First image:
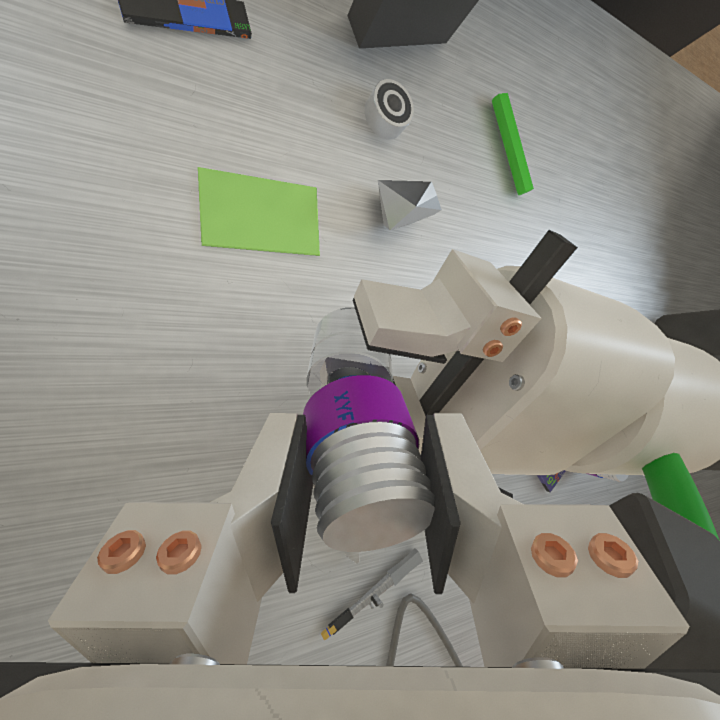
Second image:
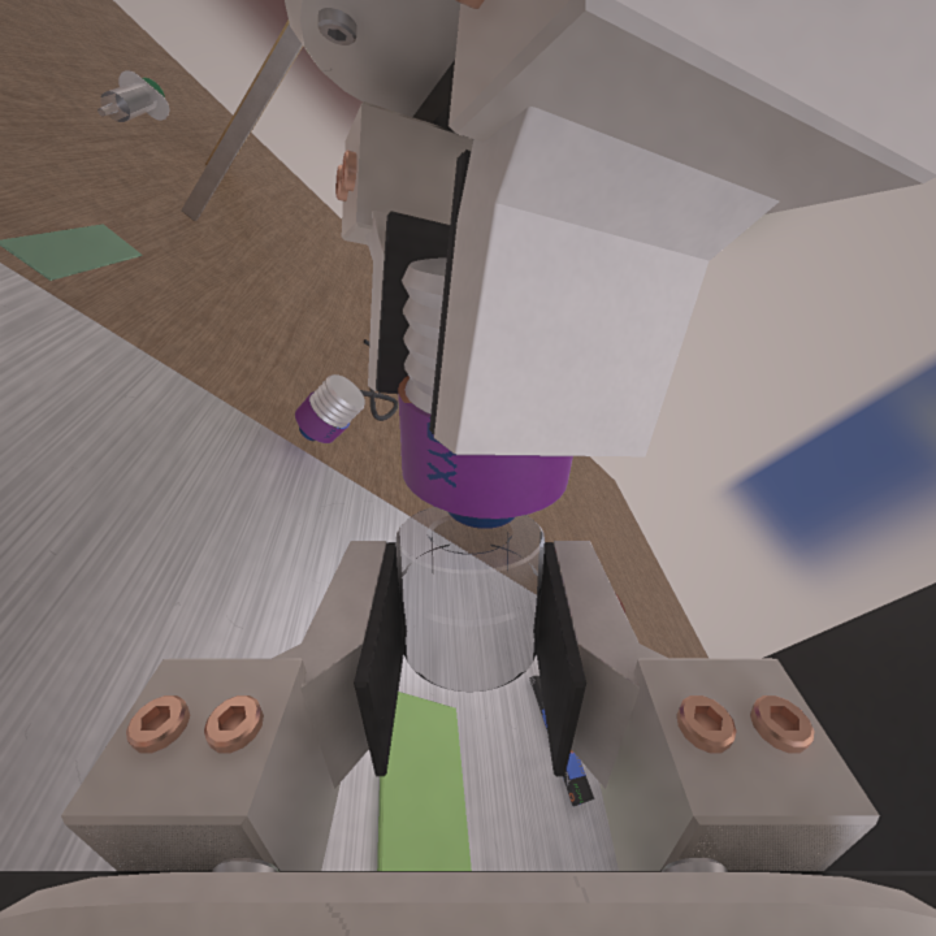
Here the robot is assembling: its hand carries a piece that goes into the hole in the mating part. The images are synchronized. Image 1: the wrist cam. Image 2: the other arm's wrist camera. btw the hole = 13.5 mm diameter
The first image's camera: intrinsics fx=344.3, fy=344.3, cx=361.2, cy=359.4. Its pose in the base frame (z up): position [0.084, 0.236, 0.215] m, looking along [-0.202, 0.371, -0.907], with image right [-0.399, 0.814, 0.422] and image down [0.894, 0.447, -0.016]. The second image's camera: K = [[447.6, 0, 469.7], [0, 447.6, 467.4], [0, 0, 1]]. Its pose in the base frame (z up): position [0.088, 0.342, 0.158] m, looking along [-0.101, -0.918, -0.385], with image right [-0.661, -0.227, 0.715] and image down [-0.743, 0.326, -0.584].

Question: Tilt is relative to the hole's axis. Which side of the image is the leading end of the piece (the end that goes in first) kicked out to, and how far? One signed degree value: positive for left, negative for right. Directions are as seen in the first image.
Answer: 11°
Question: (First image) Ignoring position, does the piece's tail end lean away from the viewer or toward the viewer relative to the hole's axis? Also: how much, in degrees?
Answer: 1 deg away
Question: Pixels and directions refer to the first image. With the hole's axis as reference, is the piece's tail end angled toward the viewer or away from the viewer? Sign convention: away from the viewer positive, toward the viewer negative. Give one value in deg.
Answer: 1
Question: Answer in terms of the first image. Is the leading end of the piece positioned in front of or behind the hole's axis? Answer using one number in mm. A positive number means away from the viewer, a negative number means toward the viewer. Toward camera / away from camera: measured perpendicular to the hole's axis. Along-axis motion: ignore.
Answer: -2
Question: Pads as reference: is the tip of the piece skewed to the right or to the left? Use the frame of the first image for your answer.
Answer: Left
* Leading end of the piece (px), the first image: [349, 391]
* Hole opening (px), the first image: [349, 385]
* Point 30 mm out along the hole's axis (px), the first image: [345, 479]
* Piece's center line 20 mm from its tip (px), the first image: [363, 452]
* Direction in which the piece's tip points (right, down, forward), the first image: [-0.19, -0.66, 0.73]
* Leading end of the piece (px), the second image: [482, 506]
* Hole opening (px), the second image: [470, 531]
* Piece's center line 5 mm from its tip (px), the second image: [484, 481]
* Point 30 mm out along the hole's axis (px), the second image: [470, 352]
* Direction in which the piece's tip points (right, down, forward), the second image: [-0.05, 0.86, 0.51]
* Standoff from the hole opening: 4 mm
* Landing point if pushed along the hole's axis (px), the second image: [481, 529]
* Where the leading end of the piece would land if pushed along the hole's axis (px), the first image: [350, 380]
